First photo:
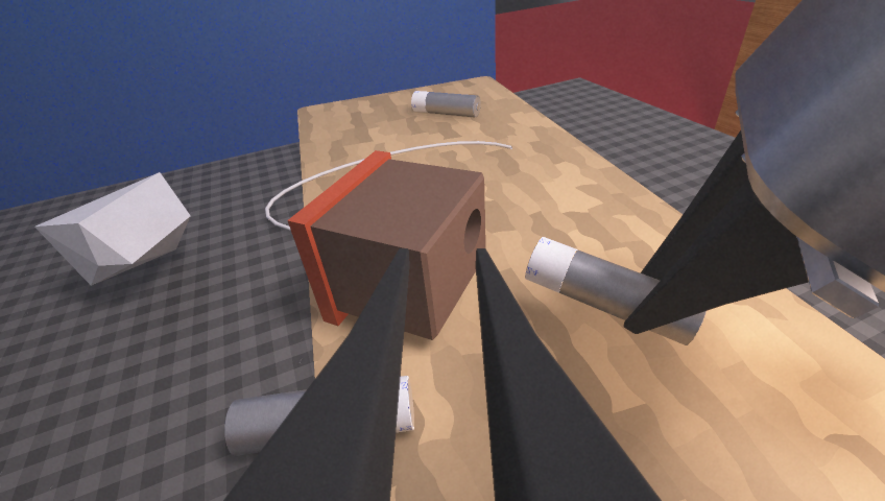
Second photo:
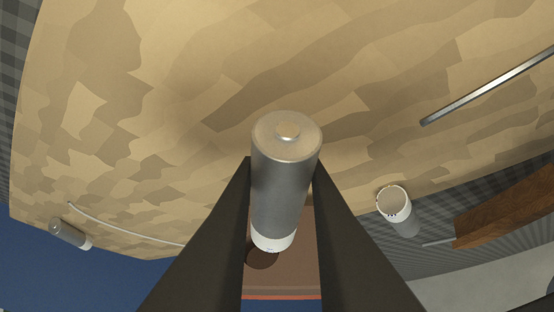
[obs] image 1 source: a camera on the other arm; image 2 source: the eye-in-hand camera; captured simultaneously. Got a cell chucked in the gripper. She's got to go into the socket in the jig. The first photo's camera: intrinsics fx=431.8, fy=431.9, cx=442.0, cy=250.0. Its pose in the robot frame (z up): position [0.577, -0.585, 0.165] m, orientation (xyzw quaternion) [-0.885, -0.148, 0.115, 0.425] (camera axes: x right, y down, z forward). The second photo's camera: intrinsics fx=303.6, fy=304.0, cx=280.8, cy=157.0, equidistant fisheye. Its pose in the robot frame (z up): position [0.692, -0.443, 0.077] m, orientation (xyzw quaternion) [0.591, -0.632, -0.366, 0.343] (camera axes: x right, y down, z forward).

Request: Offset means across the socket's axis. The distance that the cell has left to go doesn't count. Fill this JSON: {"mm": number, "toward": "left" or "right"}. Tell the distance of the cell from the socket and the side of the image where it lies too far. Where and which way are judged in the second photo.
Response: {"mm": 8.3, "toward": "right"}
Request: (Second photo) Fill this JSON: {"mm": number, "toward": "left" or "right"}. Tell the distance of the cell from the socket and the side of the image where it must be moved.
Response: {"mm": 8.3, "toward": "left"}
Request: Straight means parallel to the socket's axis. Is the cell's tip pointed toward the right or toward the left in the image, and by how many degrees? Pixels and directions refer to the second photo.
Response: Toward the left, 4.9°
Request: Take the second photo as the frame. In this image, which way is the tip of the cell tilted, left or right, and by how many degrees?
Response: Left, 4.9 degrees
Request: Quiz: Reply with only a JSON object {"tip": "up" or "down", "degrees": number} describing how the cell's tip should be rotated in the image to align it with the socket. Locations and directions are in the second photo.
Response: {"tip": "up", "degrees": 8.3}
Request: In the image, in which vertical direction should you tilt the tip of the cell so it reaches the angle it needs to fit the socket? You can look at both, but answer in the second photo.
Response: Up
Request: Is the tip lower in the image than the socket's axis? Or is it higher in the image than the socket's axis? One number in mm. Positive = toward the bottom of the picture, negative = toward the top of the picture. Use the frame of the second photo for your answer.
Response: -1.7
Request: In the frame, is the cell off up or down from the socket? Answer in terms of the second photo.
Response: up
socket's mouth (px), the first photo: [472, 231]
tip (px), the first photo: [533, 257]
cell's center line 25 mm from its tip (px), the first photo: [587, 278]
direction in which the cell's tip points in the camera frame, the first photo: [-0.87, -0.36, 0.34]
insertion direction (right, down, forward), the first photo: [-0.90, -0.20, 0.38]
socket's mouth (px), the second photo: [259, 250]
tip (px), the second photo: [272, 232]
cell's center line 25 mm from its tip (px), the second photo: [276, 207]
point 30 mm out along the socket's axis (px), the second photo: [255, 237]
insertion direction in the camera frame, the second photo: [0.00, 0.50, 0.87]
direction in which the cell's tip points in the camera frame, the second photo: [-0.09, 0.61, 0.78]
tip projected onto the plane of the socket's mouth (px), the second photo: [274, 247]
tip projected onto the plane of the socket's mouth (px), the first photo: [466, 243]
